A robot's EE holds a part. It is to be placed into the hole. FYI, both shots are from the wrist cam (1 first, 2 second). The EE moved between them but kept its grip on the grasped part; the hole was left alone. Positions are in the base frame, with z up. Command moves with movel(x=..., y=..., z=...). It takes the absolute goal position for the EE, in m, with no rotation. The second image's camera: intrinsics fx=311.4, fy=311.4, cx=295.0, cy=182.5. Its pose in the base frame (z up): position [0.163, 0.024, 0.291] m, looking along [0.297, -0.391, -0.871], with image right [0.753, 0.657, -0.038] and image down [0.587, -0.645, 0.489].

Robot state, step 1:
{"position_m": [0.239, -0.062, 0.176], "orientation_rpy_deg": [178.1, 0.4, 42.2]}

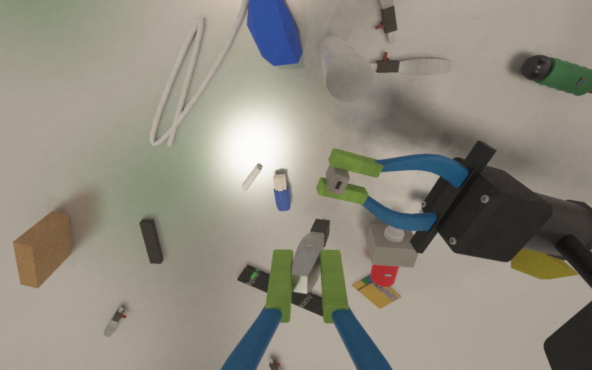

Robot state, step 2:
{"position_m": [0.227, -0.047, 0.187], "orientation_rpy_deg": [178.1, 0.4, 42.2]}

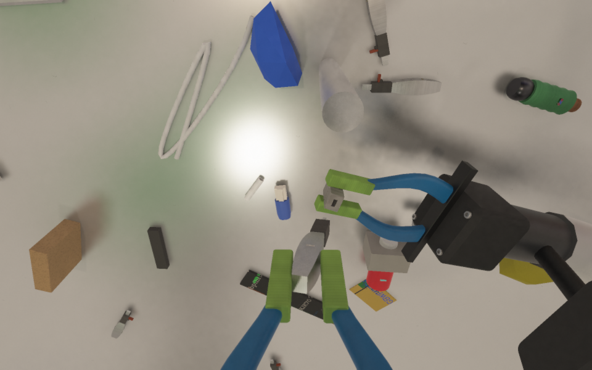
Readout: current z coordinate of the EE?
0.187
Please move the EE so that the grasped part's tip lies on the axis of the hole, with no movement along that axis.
movel(x=0.229, y=-0.039, z=0.187)
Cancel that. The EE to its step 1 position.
movel(x=0.239, y=-0.062, z=0.176)
